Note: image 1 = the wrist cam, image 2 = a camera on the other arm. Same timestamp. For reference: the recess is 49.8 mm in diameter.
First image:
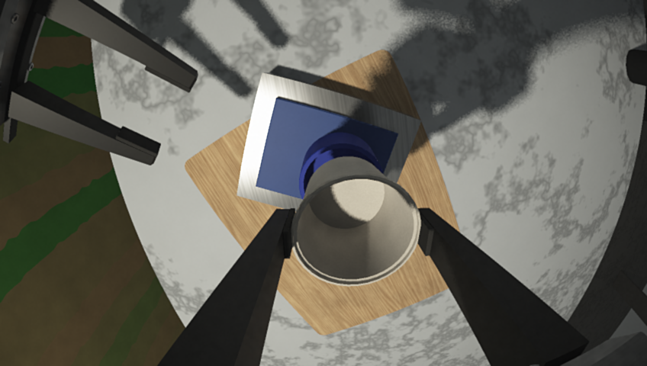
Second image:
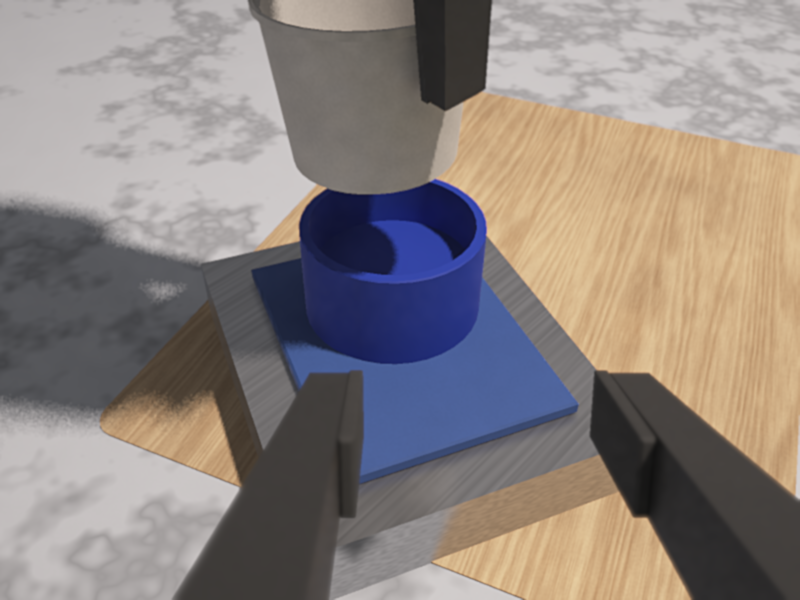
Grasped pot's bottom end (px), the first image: [346, 195]
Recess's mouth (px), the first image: [341, 185]
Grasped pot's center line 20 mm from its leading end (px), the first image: [351, 211]
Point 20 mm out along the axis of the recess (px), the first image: [343, 199]
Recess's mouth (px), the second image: [392, 221]
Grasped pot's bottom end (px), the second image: [375, 150]
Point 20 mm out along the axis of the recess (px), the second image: [393, 163]
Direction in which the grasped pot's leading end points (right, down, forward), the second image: [0.03, 0.76, 0.65]
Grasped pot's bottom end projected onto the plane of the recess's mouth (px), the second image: [376, 226]
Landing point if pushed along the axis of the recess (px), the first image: [343, 177]

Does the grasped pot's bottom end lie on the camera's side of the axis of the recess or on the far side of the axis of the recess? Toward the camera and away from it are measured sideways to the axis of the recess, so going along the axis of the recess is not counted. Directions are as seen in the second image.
Camera's side

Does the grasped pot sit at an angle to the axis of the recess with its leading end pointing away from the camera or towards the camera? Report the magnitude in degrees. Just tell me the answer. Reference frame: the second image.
1° towards

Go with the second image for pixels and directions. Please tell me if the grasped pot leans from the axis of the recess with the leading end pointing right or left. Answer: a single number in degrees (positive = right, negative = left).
2

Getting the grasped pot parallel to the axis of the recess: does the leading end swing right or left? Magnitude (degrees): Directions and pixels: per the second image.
2° left
